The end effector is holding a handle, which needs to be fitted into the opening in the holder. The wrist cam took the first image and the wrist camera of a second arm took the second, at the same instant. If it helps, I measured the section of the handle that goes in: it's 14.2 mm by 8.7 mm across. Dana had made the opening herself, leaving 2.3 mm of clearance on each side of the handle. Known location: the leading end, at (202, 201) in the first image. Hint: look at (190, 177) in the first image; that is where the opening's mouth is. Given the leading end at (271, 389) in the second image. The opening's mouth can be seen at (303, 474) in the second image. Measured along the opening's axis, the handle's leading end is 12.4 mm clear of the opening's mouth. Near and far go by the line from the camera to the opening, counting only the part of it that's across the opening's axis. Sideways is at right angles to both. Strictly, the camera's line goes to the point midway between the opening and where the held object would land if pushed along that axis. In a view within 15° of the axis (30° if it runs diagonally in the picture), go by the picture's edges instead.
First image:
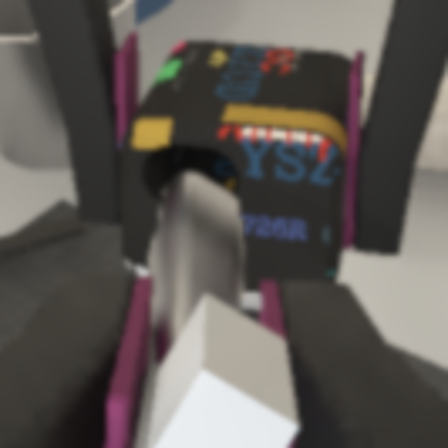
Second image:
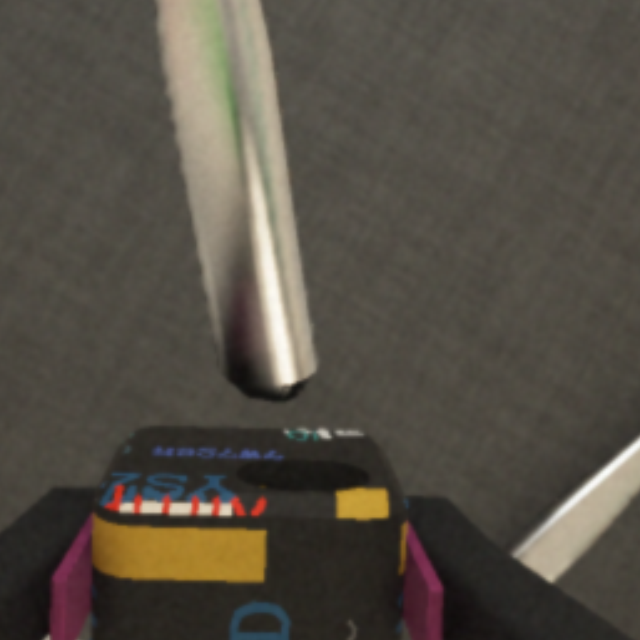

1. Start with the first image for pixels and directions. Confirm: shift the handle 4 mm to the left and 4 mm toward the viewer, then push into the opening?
No. That move goes the wrong way. Tilt the handle's tail end 4 degrees to the left and 20 degrees away from the viewer, pivoting on its leading end. Roll it 29 degrees anticlockwise, as seen from its tail end. Move the handle 4 mm to the left and 4 mm away from the viewer. Then guide it straight in.
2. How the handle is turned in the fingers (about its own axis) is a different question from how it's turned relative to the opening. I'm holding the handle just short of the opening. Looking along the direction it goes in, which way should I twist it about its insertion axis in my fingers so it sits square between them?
Counterclockwise
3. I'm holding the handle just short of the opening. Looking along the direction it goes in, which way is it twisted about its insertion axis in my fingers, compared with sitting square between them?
Clockwise
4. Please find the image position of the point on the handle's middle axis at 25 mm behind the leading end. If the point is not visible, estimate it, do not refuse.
(199, 236)
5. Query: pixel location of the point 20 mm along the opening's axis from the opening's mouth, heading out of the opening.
(165, 234)
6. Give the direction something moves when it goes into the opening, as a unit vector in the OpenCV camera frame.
[0.18, -0.31, 0.94]
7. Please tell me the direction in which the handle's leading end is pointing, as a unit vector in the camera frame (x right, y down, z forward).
[-0.01, -0.01, 1.00]
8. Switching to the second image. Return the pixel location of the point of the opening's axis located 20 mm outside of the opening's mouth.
(308, 331)
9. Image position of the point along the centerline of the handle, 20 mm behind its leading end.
(249, 254)
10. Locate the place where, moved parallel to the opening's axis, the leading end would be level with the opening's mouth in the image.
(268, 479)
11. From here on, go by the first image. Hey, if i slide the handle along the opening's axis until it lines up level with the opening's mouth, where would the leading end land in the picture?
(216, 167)
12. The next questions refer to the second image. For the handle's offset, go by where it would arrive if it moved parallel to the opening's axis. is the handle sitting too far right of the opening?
no
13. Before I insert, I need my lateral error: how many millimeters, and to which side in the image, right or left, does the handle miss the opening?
5 mm, left
